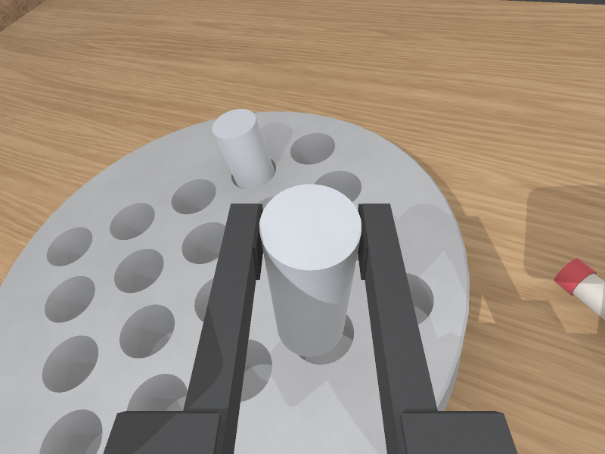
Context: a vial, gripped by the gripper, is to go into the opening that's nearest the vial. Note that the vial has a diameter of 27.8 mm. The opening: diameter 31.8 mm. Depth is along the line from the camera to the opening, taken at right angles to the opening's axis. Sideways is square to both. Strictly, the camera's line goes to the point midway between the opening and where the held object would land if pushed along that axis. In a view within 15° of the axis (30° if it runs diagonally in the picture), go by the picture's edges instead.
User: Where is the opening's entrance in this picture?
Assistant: [322, 333]
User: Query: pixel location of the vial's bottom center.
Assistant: [310, 324]
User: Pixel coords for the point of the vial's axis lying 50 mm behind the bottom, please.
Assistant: [310, 269]
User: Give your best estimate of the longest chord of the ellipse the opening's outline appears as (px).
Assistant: 63 px
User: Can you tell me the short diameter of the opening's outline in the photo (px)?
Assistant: 58 px
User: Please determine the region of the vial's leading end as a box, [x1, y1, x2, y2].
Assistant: [280, 296, 340, 354]
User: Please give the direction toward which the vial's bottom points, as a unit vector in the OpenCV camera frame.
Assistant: [0.00, 0.53, 0.85]
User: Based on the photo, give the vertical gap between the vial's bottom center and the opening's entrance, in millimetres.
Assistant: 38.4 mm
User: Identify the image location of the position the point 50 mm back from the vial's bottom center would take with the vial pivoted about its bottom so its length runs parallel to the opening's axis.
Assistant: [281, 257]
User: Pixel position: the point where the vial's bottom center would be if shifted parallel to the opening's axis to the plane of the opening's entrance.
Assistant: [325, 359]
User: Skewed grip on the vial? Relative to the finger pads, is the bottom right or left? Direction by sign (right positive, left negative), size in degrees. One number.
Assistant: 0
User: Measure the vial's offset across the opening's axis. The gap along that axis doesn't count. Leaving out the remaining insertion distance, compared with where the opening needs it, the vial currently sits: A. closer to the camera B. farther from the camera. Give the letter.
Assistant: A
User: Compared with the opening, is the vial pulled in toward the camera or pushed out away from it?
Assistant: Pulled in
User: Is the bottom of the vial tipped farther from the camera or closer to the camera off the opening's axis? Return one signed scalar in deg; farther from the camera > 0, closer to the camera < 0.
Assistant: 9
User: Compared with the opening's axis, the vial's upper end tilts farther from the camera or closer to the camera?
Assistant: Closer
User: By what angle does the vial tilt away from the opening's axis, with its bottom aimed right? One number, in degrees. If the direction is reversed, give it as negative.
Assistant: -8
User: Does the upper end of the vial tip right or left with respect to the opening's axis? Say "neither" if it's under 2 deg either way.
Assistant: Right
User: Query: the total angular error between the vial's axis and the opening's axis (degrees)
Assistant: 12 deg
